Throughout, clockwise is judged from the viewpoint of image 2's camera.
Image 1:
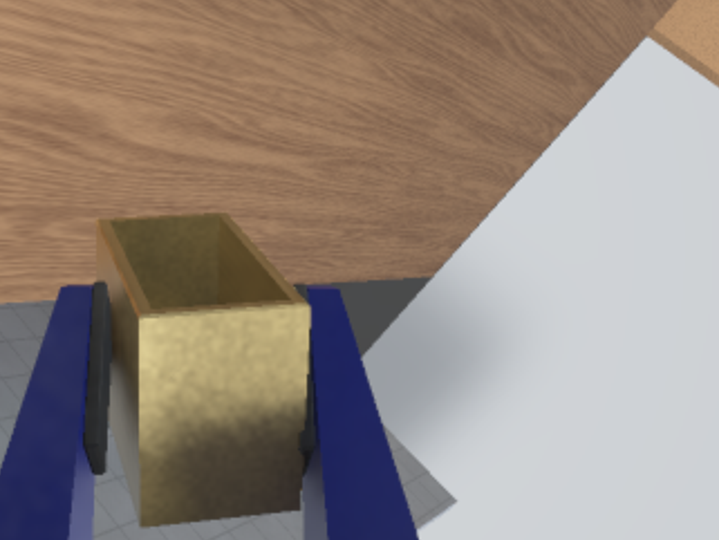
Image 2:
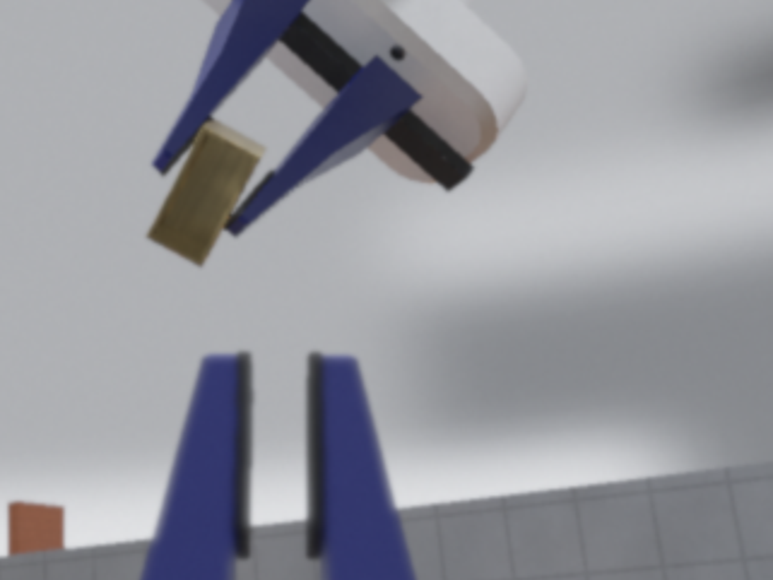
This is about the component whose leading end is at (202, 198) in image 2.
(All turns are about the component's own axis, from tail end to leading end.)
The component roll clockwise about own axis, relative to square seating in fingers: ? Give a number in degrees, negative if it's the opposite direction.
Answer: -13
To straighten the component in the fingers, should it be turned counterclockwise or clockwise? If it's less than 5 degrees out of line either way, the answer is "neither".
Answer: Clockwise
